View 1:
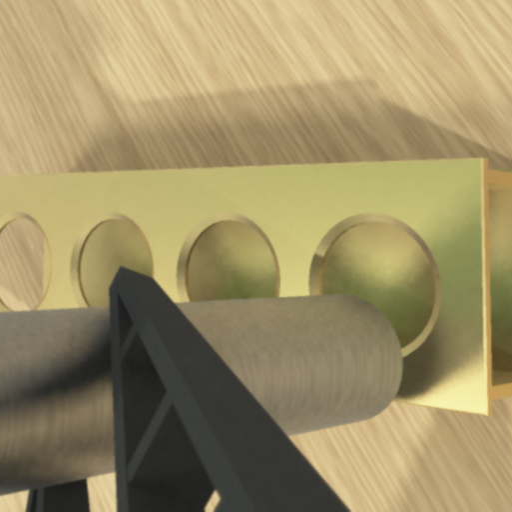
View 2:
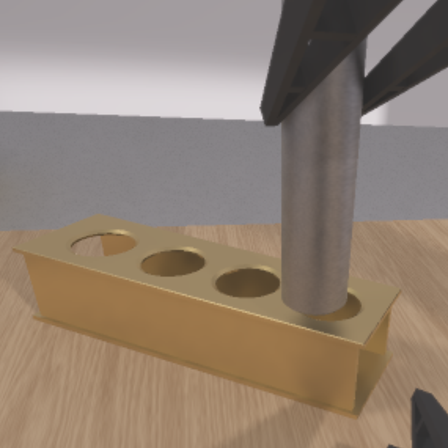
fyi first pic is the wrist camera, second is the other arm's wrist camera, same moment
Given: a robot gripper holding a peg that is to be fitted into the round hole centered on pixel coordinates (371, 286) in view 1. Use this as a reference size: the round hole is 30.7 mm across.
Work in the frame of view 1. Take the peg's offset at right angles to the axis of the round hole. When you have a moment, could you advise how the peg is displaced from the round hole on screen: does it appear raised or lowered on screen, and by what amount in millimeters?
Lowered, 15 mm
